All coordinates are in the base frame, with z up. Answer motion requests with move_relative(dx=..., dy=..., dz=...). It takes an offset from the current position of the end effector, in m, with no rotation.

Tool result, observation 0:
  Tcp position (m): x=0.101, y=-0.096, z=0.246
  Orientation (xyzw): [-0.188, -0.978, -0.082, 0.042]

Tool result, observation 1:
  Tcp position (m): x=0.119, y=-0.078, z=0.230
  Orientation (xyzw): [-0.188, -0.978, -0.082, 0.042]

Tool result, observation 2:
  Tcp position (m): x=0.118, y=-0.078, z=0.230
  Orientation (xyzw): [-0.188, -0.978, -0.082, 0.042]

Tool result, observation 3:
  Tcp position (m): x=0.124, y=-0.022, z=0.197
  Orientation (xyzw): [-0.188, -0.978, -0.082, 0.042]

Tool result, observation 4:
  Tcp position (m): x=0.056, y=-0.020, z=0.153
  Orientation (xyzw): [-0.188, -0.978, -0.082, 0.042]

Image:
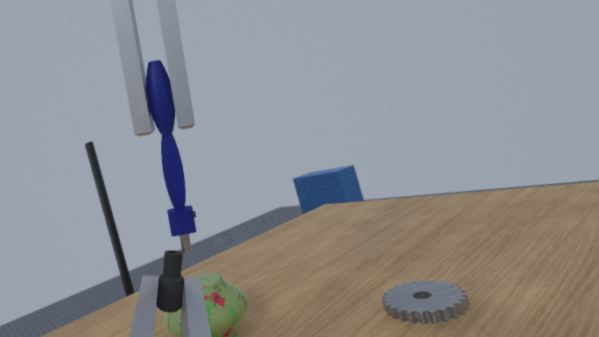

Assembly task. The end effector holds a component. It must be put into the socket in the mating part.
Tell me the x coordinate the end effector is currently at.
0.056 m
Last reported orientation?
[-0.188, -0.978, -0.082, 0.042]
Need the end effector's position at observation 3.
x=0.124, y=-0.022, z=0.197
